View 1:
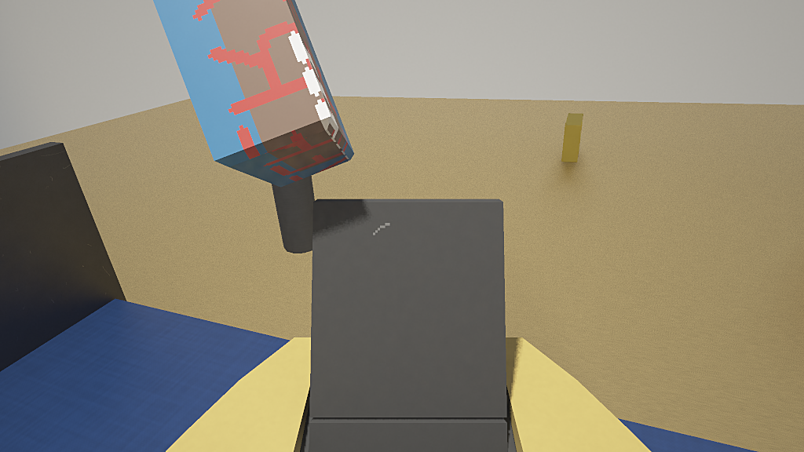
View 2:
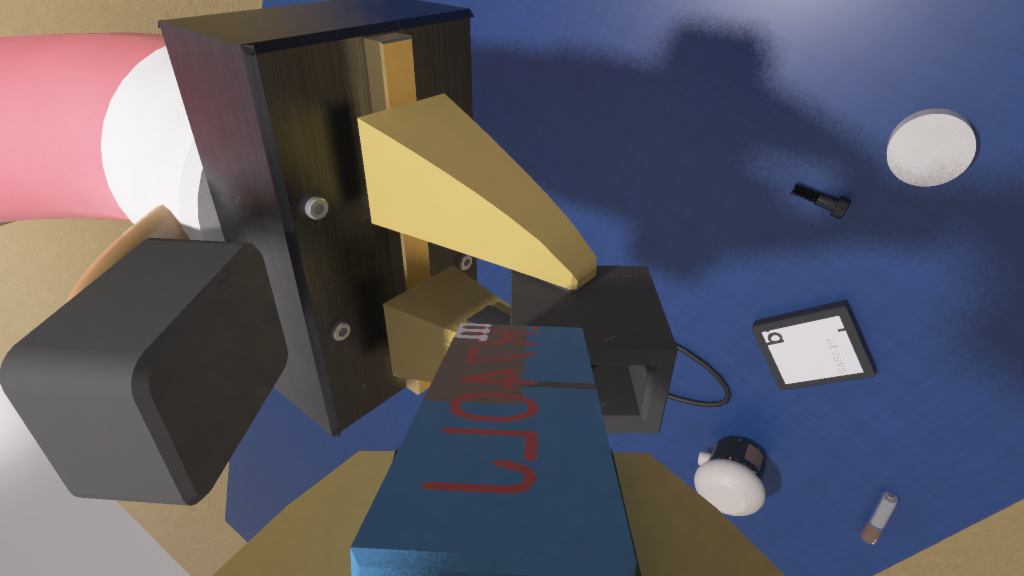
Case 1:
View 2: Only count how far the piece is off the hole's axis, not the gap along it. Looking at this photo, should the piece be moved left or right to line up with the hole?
It should be moved right.
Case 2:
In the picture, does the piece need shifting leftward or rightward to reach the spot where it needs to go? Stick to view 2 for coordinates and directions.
It needs shifting rightward.
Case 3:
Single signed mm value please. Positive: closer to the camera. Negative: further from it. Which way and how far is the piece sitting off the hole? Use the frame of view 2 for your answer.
14
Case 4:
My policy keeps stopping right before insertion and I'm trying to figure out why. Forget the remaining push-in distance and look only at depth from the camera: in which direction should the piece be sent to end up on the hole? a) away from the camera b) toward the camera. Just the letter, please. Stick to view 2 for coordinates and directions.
a
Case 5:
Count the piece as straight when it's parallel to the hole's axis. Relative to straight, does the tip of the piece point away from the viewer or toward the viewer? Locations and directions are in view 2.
away
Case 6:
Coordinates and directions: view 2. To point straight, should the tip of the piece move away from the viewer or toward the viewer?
toward
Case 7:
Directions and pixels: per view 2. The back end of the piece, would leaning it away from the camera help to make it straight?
Yes
